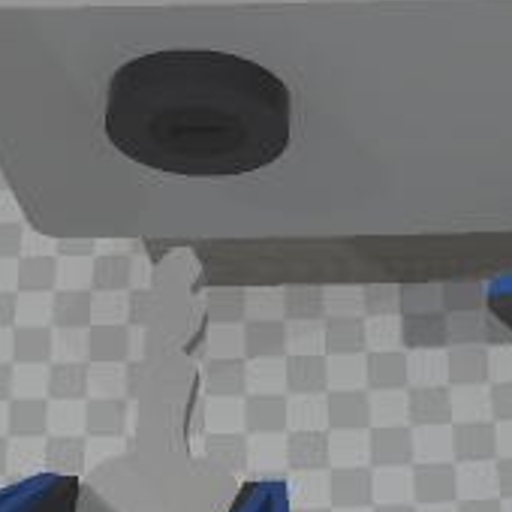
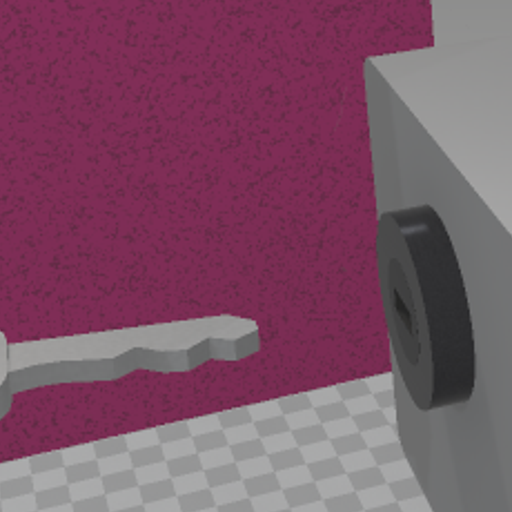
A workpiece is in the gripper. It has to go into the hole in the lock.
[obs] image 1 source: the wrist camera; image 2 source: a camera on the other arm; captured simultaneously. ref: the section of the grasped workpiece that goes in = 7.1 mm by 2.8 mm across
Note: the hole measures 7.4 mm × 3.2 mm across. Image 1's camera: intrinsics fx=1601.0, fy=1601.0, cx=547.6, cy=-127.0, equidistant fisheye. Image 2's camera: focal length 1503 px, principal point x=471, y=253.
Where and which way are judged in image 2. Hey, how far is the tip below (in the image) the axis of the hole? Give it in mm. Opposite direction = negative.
-0.7

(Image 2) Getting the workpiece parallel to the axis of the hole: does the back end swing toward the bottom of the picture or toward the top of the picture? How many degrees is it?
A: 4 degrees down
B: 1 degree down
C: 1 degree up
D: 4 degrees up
A

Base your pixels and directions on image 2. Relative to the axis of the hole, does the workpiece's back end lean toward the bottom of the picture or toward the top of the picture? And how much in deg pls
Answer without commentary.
Up, 4 degrees

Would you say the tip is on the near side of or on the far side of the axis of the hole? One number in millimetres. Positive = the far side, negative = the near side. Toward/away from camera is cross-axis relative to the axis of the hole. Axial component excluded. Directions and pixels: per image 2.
0.2
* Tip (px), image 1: x=184, y=252
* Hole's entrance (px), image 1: x=196, y=132
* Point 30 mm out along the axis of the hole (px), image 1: x=183, y=348
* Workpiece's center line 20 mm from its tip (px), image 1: x=170, y=400
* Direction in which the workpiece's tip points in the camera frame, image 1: [-0.04, -0.74, 0.68]
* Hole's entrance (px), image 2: x=403, y=311
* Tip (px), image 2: x=257, y=335
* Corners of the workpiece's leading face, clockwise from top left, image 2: x=255, y=320, x=258, y=329, x=259, y=350, x=256, y=341
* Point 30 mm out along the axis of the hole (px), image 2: x=149, y=363
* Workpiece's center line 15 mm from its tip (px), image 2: x=125, y=353
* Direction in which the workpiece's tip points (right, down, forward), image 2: [0.96, -0.13, 0.26]
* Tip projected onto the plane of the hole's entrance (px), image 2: x=402, y=305
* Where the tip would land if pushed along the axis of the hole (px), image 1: x=192, y=130

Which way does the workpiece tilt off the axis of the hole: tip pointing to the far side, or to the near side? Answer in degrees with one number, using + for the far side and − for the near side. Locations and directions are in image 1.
3

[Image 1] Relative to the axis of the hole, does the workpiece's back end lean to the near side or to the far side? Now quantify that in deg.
Near side, 3 degrees
